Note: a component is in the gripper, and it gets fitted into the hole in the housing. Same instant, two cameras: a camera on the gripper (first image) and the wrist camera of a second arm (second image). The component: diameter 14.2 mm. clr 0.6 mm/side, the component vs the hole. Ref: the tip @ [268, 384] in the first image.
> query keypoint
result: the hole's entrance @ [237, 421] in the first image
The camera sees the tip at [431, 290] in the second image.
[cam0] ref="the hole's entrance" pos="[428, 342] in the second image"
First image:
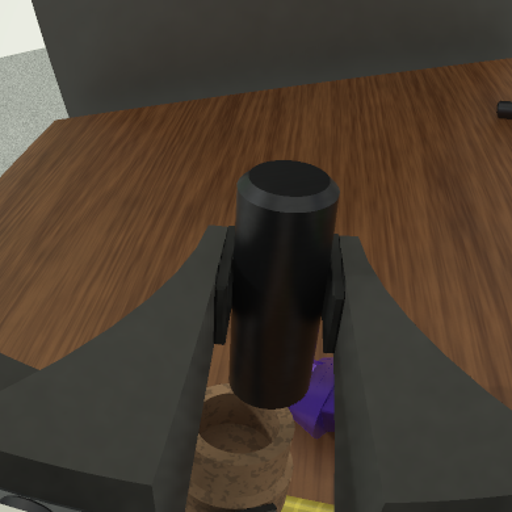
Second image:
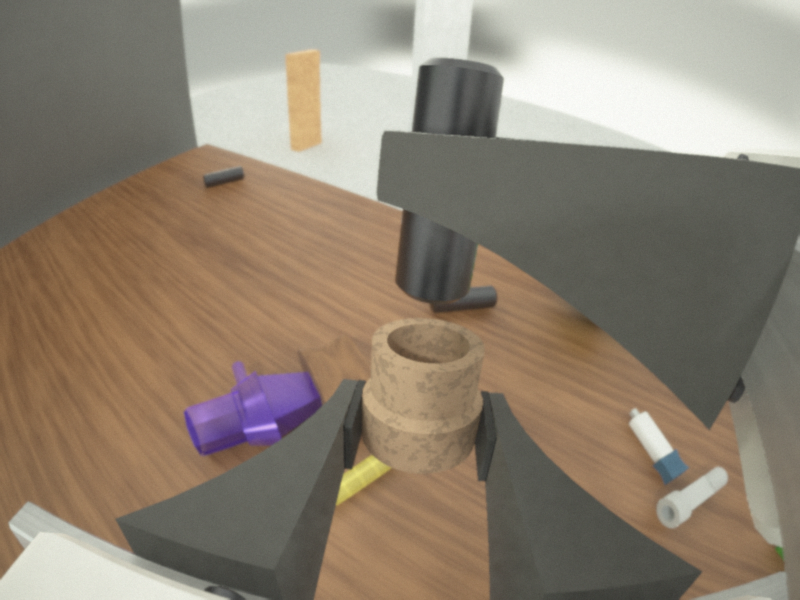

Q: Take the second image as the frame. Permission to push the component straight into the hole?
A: Not yet. Swing the component's rear end 3.0 deg left and 4.0 deg farther from the camera, pivoting on its tip. Move the component 5.3 mm closer to the camera. Then slide it straight in.

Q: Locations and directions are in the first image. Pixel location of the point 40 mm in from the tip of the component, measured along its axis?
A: [288, 186]

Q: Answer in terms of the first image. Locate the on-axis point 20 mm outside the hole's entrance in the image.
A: [248, 340]

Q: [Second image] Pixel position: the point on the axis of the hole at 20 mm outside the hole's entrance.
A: [438, 236]

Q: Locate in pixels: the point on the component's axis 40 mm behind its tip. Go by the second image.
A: [461, 71]

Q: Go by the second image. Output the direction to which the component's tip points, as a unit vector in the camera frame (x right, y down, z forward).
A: [-0.10, 0.89, 0.45]

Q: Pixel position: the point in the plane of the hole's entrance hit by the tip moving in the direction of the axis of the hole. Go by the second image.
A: [427, 329]

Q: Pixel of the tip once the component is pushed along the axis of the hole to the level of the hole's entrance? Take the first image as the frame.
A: [263, 414]
